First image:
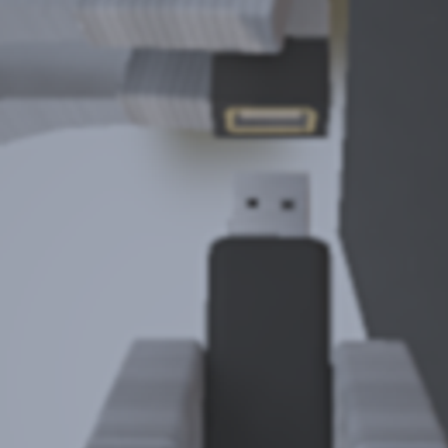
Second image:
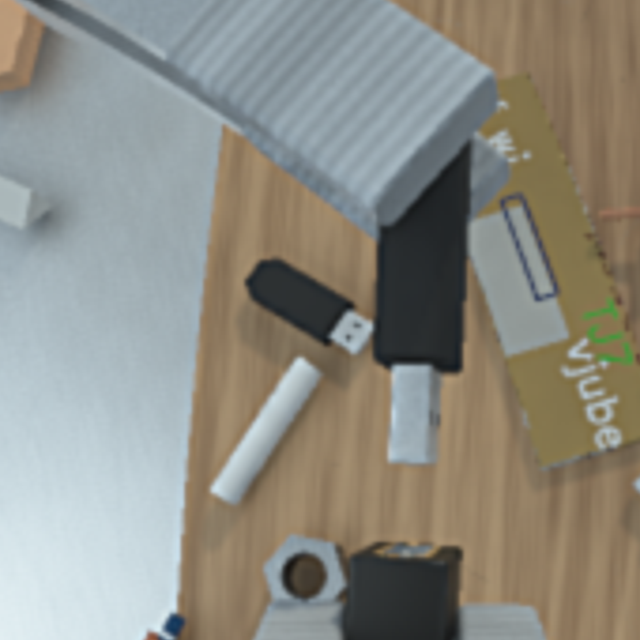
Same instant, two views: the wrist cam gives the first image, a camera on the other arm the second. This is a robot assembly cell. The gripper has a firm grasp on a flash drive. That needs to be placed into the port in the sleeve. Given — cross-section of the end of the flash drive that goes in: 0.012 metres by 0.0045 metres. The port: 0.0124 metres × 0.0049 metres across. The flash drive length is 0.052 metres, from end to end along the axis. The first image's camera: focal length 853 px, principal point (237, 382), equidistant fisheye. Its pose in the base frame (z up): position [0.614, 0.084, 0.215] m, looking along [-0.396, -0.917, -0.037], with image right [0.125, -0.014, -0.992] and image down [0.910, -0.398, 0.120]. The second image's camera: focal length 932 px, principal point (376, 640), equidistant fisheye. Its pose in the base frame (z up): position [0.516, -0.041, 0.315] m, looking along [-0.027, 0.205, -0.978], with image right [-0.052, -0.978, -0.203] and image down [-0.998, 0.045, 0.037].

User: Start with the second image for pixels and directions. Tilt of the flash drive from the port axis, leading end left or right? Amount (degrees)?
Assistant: 0.0°
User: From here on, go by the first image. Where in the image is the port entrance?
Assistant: (270, 120)
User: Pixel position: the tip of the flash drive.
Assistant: (270, 178)
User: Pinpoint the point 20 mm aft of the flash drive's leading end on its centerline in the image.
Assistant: (269, 298)
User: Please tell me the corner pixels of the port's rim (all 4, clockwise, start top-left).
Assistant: (231, 112), (309, 112), (308, 129), (232, 128)
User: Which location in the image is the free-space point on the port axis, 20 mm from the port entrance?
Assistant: (269, 231)
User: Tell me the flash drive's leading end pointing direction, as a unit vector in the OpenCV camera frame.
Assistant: [0.02, -0.96, 0.27]
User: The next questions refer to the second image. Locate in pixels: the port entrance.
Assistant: (409, 550)
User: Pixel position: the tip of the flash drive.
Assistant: (414, 464)
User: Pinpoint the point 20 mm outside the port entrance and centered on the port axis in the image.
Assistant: (417, 390)
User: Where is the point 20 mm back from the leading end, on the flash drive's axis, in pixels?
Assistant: (422, 305)
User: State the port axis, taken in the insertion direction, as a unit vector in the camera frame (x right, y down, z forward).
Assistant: [-0.05, 0.98, 0.20]
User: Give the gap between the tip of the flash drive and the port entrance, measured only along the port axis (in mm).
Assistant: 10.8 mm
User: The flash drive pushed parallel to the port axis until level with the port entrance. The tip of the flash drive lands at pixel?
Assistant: (409, 550)
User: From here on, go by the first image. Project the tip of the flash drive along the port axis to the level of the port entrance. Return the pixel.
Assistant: (270, 120)
